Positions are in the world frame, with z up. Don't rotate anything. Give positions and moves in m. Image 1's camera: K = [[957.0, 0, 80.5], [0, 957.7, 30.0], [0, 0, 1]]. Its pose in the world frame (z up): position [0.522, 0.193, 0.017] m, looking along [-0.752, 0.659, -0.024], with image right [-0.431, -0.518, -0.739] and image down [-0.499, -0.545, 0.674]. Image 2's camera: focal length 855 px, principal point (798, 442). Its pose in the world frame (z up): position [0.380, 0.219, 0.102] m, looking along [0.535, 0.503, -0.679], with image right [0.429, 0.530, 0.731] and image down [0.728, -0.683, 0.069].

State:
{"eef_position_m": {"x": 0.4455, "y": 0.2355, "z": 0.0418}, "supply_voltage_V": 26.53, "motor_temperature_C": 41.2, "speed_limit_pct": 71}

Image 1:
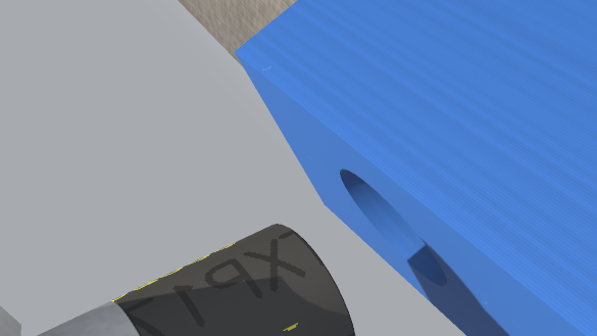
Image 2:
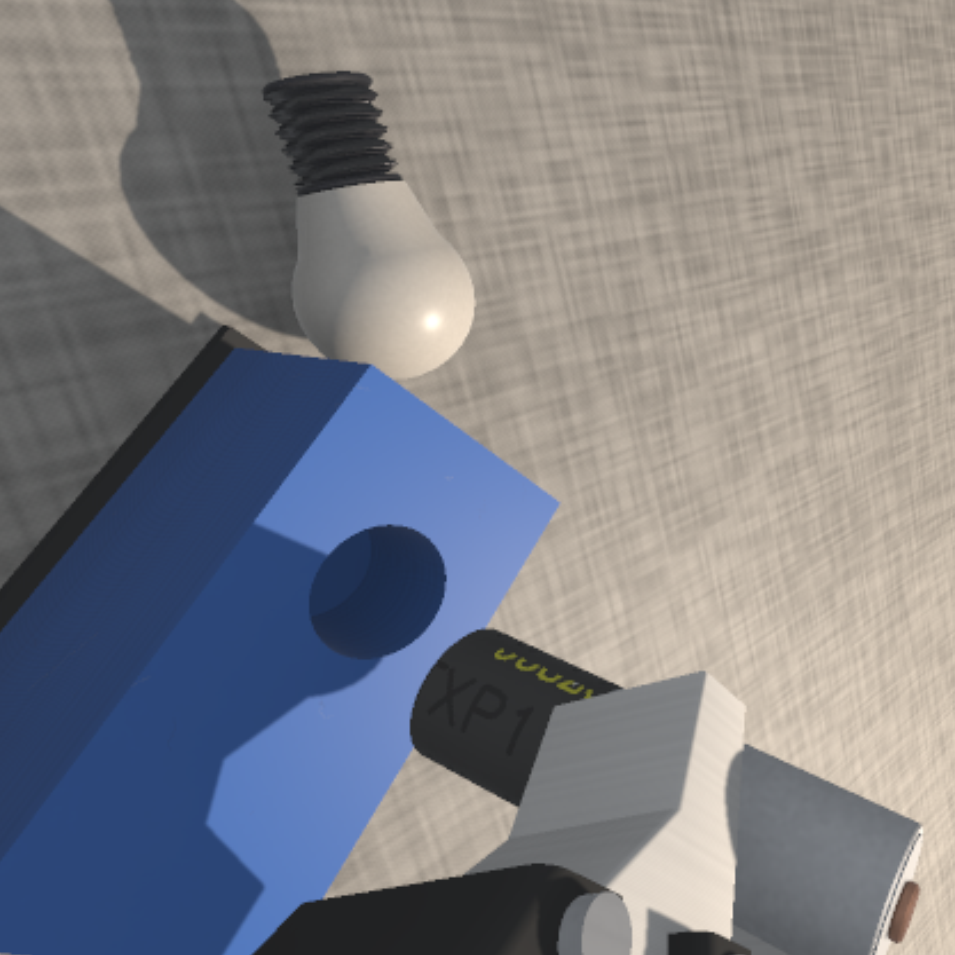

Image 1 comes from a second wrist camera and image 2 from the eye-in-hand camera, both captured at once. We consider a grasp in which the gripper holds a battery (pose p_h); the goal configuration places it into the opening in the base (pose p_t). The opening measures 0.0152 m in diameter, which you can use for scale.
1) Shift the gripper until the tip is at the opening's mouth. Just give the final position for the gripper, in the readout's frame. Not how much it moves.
{"x": 0.4359, "y": 0.2387, "z": 0.0310}
